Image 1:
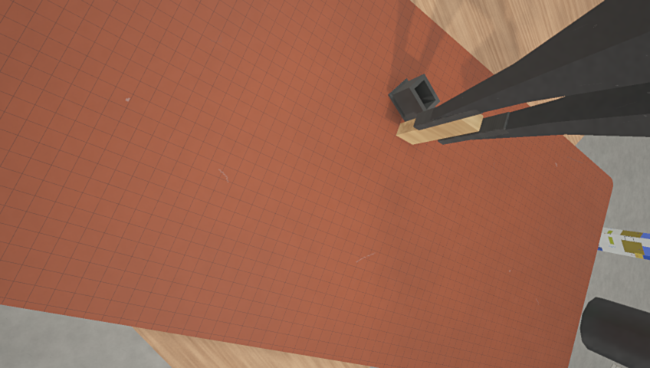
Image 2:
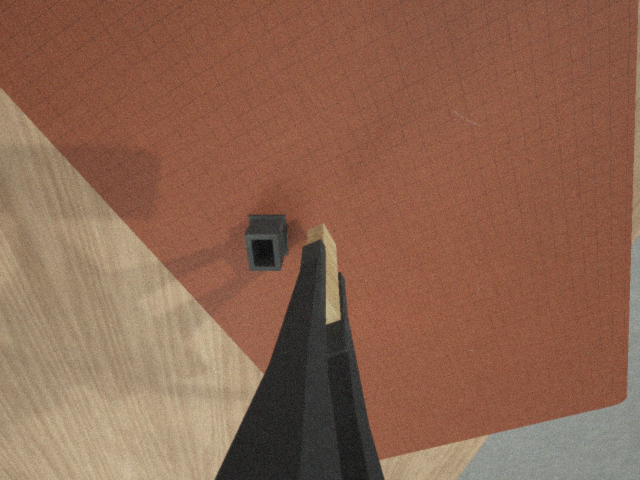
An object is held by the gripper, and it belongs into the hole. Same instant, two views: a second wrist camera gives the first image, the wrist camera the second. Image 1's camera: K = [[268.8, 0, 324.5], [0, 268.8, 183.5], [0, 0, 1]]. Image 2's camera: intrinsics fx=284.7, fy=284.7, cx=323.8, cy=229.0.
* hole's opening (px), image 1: [425, 94]
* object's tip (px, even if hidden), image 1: [405, 134]
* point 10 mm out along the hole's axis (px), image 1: [435, 90]
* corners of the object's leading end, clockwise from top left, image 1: [400, 125], [414, 133], [411, 143], [396, 134]
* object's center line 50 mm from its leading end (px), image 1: [466, 118]
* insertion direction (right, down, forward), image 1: [-0.39, -0.03, 0.92]
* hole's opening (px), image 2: [263, 253]
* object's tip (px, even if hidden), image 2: [322, 236]
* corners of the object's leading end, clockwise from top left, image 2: [310, 229], [322, 224], [333, 243], [321, 248]
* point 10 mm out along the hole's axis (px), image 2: [259, 263]
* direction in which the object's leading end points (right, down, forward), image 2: [0.00, -0.51, 0.86]
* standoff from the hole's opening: 0 mm
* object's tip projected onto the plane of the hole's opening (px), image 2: [322, 236]
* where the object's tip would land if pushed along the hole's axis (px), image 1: [405, 134]
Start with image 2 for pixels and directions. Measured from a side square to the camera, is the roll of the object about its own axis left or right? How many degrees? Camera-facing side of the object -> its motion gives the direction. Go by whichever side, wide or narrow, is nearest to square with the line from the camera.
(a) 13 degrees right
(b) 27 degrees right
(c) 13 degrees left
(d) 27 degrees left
d
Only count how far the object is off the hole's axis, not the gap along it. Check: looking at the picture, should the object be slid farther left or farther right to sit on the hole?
Farther left
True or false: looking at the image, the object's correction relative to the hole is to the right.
False
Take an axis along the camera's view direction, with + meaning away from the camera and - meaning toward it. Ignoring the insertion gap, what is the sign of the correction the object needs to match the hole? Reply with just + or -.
+
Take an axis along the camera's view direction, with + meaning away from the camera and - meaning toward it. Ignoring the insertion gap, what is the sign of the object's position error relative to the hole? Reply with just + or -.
-
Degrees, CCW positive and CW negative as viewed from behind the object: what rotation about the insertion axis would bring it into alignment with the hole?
-27°
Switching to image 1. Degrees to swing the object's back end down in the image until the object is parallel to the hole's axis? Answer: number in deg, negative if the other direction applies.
+2
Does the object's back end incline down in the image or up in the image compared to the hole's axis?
up
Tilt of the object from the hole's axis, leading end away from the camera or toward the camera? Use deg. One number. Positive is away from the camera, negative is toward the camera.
+1
